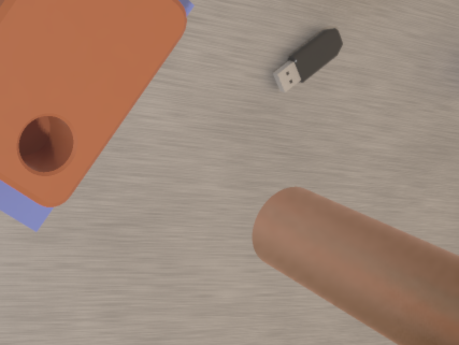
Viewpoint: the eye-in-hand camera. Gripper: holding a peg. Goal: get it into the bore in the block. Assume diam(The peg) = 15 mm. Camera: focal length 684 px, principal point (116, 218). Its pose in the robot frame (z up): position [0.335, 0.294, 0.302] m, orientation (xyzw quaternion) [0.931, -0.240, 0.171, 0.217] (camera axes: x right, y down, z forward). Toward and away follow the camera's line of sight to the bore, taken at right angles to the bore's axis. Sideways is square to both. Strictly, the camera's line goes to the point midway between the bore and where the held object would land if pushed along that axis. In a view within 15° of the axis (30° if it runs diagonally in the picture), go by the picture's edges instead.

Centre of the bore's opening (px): (47, 145)
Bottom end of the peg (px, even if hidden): (280, 223)
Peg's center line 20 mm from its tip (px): (361, 266)
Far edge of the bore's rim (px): (70, 158)
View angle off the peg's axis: 44°
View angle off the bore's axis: 24°
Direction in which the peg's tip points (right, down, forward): [-0.43, -0.33, 0.84]
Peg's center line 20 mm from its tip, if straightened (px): (360, 265)
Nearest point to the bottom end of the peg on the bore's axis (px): (193, 245)

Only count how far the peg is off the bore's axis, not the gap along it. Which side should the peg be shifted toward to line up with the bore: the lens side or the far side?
the lens side

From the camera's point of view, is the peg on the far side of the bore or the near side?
The far side

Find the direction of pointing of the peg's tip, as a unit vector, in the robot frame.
[-0.01, 0.01, -1.00]

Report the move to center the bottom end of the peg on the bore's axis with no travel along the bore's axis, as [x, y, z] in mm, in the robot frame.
[-17.0, 6.5, 0.0]

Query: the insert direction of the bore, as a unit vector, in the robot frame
[0.00, 0.00, -1.00]

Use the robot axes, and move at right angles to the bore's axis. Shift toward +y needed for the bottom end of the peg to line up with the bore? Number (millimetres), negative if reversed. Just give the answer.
6.5
